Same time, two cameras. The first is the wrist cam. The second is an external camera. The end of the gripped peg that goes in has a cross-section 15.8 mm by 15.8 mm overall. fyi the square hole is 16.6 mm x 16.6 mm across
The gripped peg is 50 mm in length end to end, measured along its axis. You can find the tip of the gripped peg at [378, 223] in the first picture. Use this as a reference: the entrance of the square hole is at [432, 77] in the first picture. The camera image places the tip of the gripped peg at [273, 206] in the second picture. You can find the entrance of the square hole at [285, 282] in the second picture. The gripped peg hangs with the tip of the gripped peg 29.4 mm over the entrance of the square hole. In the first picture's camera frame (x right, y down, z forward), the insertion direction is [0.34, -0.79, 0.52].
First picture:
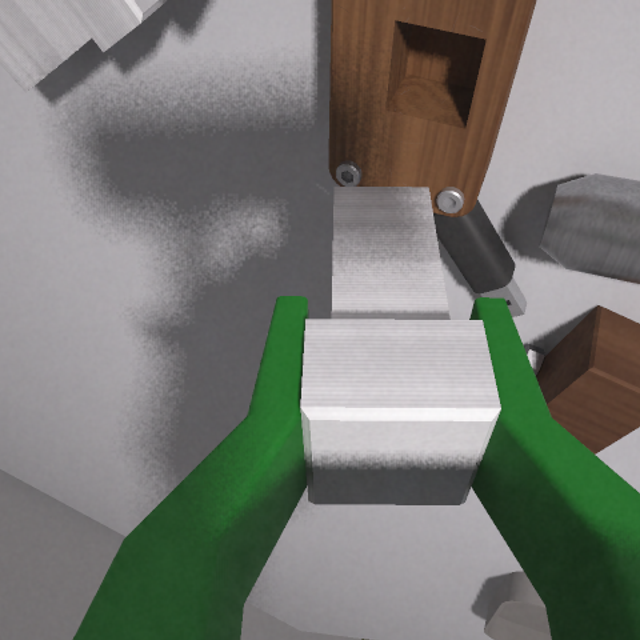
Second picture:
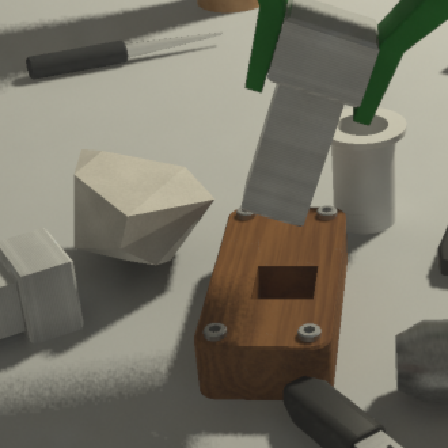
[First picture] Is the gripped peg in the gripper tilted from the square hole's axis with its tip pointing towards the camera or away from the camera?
Away
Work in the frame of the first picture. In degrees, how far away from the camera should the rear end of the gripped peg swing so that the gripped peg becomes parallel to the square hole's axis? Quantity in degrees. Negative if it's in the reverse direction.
11
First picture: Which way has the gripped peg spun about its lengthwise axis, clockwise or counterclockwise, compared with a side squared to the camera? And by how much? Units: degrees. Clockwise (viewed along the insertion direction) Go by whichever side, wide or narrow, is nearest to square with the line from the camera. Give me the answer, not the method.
6 deg clockwise
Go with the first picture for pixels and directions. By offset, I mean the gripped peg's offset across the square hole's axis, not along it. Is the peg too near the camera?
No
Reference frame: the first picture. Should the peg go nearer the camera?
Yes
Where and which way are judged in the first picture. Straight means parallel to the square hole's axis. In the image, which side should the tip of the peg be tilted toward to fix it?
Right
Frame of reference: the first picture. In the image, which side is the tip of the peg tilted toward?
Left
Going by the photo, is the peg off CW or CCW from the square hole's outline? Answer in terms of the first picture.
It's off 3° CCW.
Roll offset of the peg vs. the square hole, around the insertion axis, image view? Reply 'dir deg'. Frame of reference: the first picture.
ccw 3
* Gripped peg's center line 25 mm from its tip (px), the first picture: [384, 323]
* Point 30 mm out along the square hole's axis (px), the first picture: [384, 170]
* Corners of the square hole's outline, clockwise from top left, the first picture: [394, 20], [486, 39], [465, 129], [385, 110]
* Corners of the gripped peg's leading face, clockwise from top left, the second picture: [248, 187], [300, 203], [298, 226], [243, 210]
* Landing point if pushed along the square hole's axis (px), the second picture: [280, 305]
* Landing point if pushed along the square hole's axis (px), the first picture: [422, 133]
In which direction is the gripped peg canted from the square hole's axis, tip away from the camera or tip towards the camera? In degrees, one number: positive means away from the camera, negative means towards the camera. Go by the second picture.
-3
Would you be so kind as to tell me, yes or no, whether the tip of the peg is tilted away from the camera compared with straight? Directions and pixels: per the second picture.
No
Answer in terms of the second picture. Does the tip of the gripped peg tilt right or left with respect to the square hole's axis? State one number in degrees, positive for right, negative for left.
-20
